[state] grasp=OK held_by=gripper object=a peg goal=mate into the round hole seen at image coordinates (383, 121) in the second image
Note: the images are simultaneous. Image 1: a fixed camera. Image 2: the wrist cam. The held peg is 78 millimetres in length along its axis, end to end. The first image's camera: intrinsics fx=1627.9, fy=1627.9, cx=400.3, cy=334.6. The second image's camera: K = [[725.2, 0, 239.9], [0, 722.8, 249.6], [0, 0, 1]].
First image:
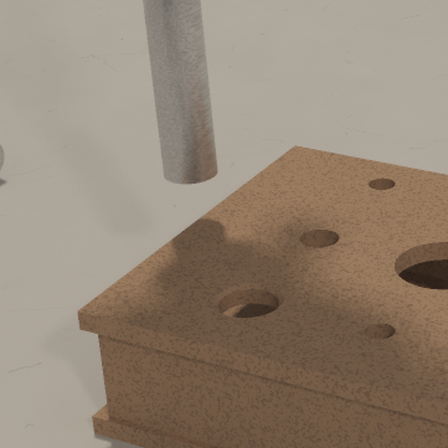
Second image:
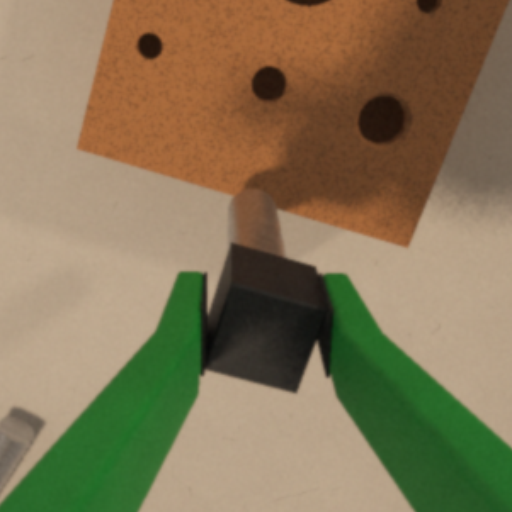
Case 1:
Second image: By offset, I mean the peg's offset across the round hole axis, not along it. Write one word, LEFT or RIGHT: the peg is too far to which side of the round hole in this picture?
LEFT
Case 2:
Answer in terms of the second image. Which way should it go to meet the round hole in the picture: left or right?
Right
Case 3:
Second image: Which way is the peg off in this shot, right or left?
It's off to the left.
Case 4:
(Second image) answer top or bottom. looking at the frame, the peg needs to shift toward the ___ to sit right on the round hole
top
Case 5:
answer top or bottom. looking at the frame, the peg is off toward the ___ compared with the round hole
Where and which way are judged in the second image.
bottom
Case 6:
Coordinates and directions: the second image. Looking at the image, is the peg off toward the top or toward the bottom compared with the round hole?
It's off toward the bottom of the image.
